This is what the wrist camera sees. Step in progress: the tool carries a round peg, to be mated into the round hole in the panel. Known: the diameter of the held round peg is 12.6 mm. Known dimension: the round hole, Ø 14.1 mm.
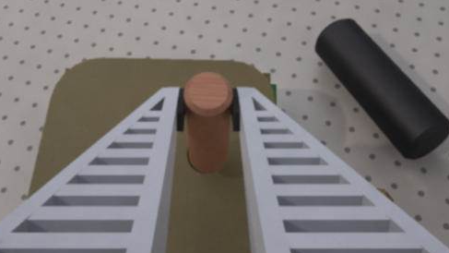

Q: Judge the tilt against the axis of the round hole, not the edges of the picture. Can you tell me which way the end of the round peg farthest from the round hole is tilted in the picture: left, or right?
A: Right

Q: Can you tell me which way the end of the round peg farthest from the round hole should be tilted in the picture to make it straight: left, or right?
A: Left

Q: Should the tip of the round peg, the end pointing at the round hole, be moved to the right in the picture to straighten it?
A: Yes

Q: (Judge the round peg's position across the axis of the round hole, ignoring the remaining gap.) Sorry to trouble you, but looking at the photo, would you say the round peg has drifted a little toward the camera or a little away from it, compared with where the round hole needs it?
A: toward

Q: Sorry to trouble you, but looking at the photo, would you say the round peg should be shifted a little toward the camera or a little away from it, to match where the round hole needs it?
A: away

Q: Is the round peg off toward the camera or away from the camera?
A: toward the camera
